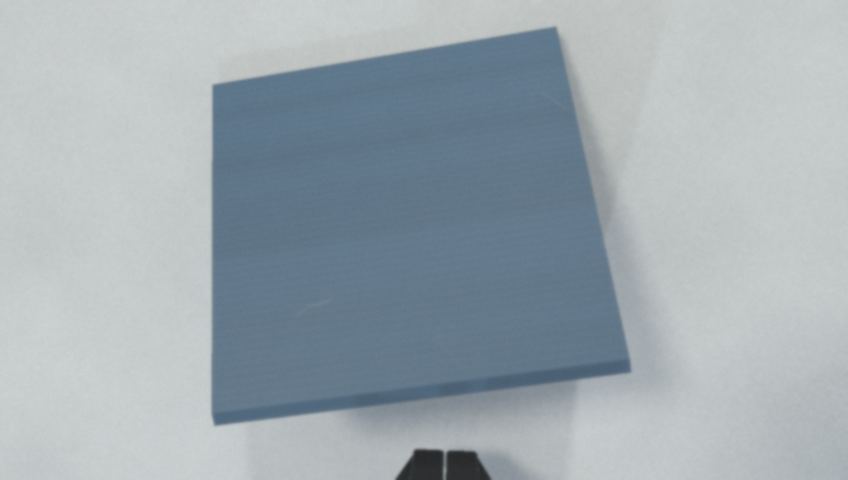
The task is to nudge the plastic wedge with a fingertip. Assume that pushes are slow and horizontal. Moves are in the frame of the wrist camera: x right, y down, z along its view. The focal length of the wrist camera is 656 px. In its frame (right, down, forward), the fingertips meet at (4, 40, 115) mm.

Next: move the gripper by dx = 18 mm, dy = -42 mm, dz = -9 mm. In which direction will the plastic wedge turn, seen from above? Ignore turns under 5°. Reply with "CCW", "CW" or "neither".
CCW
